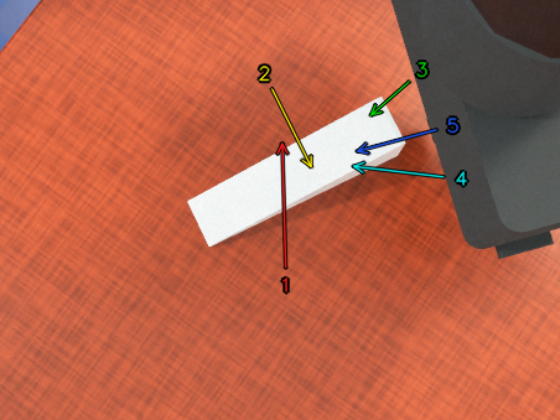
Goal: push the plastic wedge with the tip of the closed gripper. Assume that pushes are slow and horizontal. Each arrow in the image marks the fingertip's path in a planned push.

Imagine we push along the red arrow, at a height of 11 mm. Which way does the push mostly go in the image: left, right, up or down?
up

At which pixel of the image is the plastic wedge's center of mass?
(319, 162)

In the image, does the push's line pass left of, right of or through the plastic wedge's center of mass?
Left of it

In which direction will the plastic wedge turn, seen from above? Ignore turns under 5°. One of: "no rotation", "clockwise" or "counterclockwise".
clockwise
